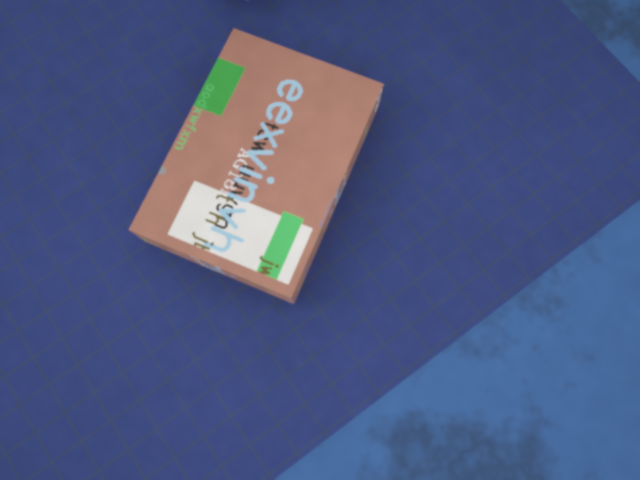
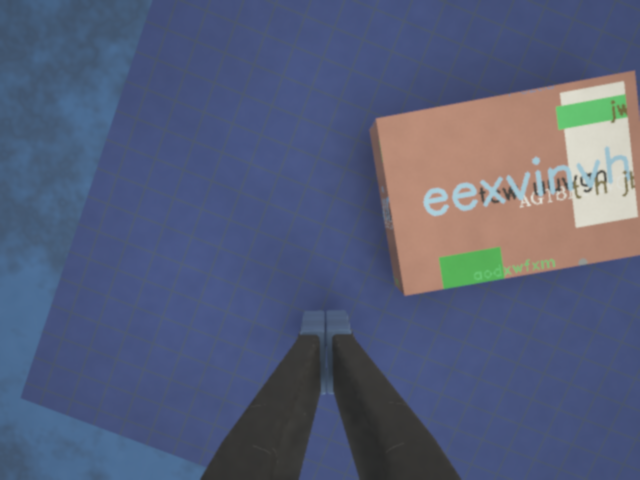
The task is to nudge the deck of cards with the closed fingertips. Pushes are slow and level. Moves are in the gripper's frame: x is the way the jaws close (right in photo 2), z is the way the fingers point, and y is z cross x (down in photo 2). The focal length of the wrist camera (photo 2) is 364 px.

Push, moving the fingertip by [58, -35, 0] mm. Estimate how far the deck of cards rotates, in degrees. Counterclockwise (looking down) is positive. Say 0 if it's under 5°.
12

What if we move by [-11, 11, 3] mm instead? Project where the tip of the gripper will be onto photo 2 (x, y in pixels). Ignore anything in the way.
[299, 361]

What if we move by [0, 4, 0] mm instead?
[326, 346]
